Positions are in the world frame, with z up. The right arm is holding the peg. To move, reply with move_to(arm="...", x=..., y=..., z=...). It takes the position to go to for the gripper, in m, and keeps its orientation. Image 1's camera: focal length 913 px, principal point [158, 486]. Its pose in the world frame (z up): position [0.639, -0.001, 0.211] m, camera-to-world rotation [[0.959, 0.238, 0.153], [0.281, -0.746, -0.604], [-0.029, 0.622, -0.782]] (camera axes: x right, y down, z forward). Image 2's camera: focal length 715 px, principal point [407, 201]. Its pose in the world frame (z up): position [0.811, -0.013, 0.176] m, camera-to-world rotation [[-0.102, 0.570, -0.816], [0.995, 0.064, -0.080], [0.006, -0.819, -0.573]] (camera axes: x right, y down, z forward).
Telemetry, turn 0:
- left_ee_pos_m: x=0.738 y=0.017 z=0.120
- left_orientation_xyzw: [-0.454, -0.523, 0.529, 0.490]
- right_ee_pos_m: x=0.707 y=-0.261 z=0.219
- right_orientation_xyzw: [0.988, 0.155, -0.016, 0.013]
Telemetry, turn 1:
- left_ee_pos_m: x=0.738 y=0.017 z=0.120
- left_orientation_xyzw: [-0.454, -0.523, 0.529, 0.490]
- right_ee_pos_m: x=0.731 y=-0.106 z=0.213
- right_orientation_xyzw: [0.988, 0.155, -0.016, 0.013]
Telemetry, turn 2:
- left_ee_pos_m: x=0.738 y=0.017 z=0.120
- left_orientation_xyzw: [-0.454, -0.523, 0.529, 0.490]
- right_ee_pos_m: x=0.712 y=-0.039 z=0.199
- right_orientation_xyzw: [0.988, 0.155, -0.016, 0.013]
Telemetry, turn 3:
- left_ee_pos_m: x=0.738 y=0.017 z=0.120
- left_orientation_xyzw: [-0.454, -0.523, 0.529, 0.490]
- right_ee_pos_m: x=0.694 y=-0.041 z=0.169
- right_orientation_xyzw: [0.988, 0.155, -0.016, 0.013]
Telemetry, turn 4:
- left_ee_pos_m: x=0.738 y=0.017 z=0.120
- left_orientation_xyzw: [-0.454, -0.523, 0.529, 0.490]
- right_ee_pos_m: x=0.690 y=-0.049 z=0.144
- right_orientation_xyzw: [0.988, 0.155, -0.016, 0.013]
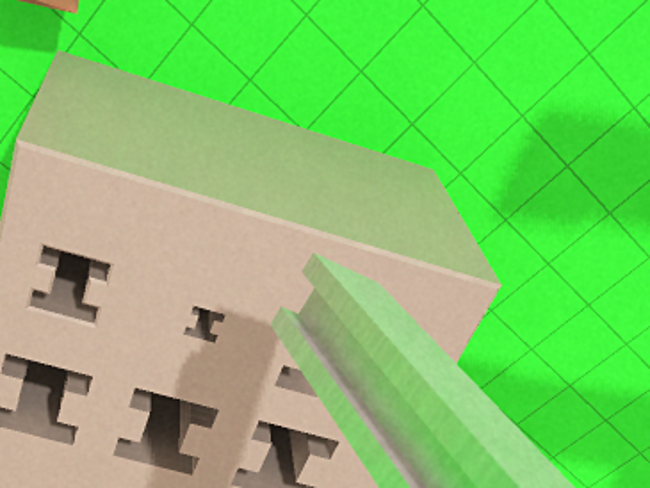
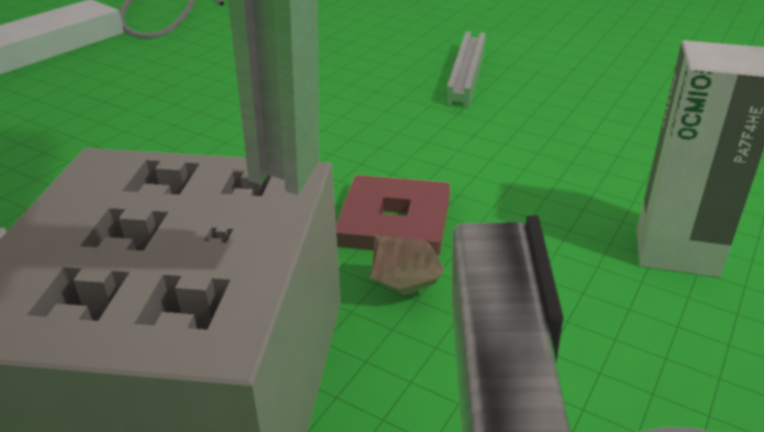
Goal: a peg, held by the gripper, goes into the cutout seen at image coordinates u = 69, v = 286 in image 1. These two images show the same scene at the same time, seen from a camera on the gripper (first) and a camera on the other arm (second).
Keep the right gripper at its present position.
move_to(arm="right", x=0.690, y=-0.049, z=0.144)
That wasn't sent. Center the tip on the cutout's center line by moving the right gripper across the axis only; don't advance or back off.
move_to(arm="right", x=0.654, y=-0.072, z=0.144)
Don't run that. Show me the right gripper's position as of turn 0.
x=0.707 y=-0.261 z=0.219
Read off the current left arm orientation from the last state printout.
[-0.454, -0.523, 0.529, 0.490]
